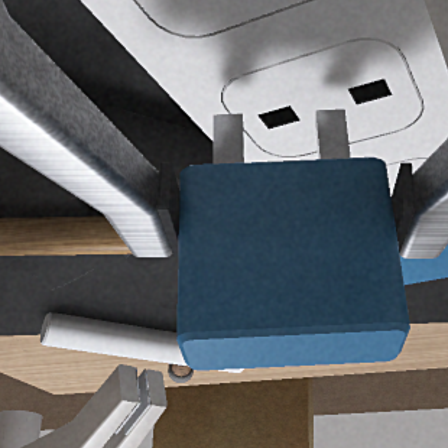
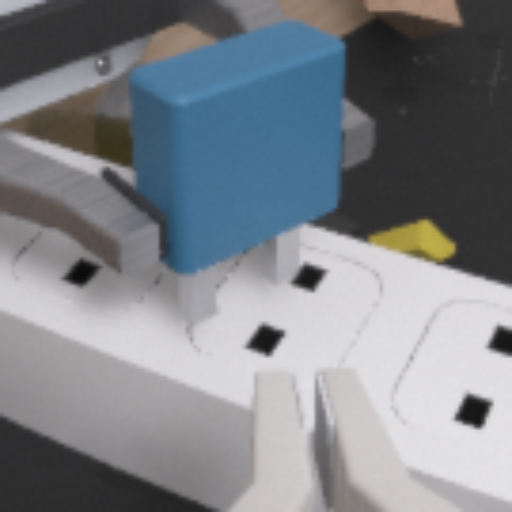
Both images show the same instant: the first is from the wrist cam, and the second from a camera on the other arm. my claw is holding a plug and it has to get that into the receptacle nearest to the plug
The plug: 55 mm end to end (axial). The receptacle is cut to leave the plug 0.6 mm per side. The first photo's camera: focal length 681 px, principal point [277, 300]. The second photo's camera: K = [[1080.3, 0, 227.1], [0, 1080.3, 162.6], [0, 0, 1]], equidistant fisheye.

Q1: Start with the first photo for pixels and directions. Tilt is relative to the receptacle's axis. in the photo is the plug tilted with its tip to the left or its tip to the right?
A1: left
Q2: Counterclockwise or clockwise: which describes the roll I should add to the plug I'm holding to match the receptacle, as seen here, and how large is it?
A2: Counterclockwise, 24°.
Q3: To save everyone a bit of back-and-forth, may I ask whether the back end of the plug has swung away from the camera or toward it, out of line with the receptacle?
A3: Toward
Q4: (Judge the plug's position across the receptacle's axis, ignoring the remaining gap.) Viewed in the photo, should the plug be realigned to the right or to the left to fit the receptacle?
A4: Right
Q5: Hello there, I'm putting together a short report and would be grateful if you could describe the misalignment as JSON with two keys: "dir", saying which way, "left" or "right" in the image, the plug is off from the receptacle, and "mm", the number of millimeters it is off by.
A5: {"dir": "left", "mm": 9.8}
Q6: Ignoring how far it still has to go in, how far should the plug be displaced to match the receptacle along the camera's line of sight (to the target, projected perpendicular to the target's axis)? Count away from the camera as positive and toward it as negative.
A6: +4.1 mm
